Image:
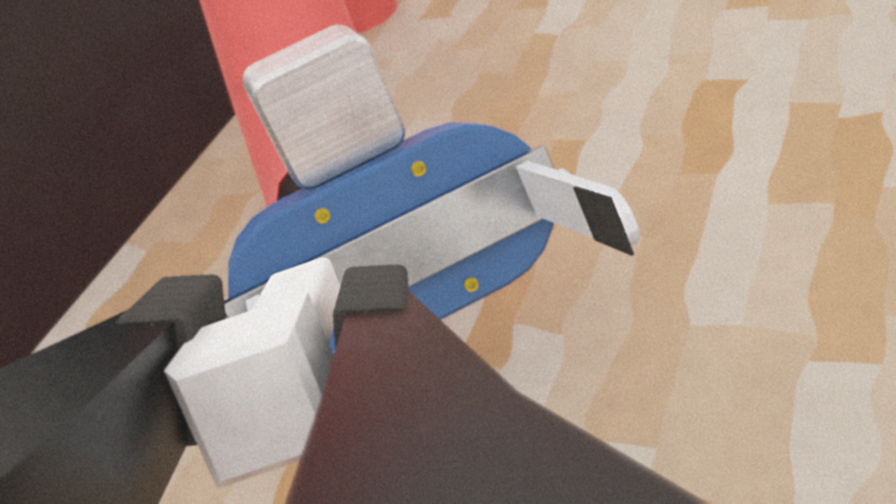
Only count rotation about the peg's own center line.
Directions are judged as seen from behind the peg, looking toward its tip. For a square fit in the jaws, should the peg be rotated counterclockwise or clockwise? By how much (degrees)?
Clockwise, 16 deg
